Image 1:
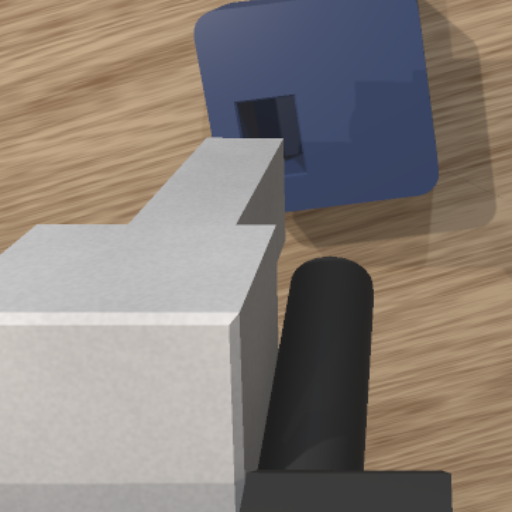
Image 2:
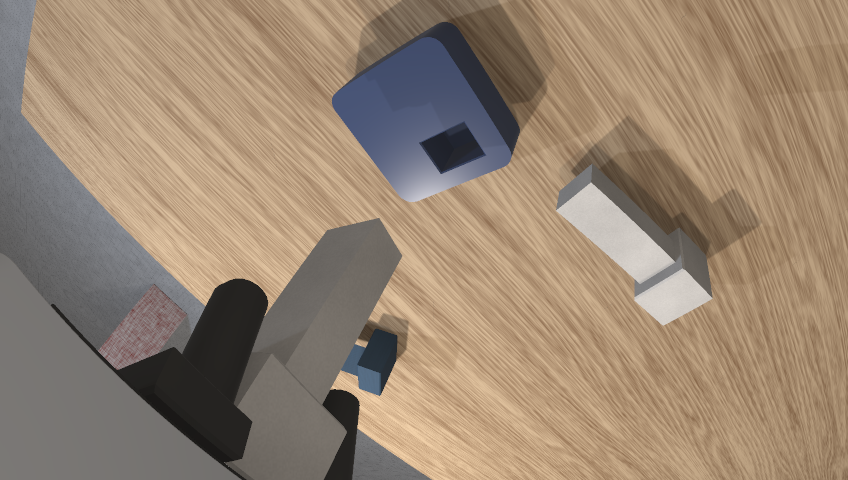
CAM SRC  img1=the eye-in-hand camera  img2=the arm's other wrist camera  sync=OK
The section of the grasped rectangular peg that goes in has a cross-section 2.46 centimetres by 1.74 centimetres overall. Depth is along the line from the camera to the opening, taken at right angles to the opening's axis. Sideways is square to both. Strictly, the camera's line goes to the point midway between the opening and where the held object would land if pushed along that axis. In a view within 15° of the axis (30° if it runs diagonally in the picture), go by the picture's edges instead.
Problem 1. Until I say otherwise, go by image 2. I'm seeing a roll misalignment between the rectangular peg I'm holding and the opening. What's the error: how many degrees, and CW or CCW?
8.0° CW
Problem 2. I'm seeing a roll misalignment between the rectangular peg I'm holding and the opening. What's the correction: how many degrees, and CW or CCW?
8.0° CCW
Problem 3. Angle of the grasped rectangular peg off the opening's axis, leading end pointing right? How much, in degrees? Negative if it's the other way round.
0.7
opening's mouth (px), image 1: (271, 138)
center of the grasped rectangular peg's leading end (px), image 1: (246, 189)
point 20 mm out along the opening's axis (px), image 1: (260, 156)
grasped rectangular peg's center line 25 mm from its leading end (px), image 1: (223, 230)
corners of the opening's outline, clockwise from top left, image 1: (236, 103), (293, 96), (305, 172), (249, 179)
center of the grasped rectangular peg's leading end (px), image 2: (364, 242)
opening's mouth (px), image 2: (452, 148)
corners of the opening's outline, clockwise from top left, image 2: (420, 143), (463, 122), (484, 154), (441, 172)
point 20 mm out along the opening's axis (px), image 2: (440, 170)
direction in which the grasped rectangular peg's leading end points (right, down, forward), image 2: [0.32, -0.63, 0.71]
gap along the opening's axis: 77.4 mm
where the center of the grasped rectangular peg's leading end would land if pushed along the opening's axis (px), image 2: (429, 140)
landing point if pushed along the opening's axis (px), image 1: (294, 112)
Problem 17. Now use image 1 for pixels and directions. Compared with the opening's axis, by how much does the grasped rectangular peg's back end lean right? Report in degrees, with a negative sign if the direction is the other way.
0.7
